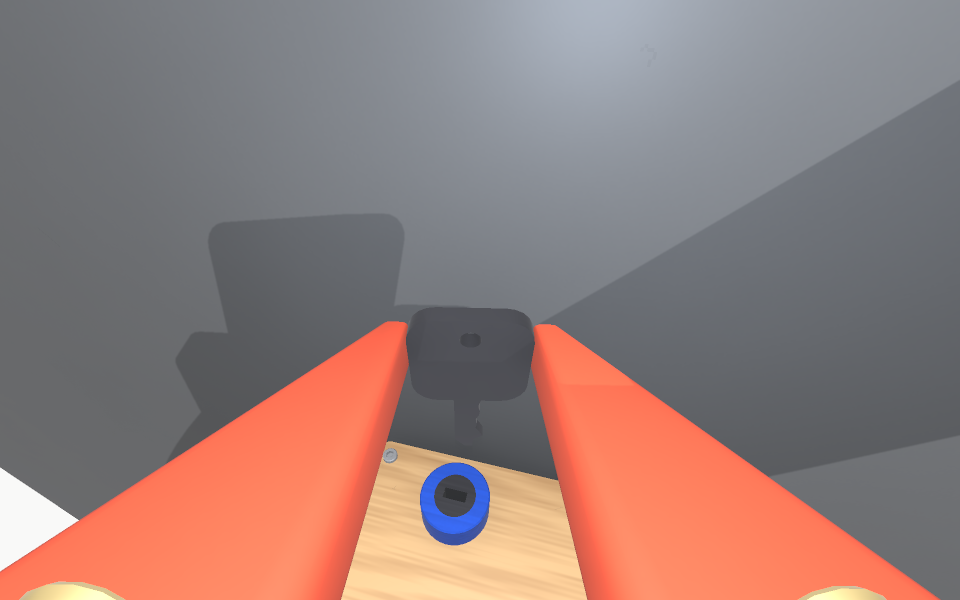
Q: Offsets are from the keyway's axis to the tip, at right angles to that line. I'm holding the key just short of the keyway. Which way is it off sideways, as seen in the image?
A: Right.

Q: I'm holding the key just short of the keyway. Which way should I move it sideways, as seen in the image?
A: Left.

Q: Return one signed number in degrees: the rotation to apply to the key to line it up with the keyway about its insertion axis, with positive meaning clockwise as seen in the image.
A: 13

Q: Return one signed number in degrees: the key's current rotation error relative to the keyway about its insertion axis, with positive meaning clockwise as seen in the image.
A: -13

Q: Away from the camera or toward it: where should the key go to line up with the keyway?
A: Away from it

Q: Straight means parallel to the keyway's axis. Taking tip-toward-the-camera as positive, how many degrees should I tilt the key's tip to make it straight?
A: 2 degrees

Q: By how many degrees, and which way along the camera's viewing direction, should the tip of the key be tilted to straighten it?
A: 2° toward the camera

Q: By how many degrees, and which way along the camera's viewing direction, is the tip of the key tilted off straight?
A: 2° away from the camera
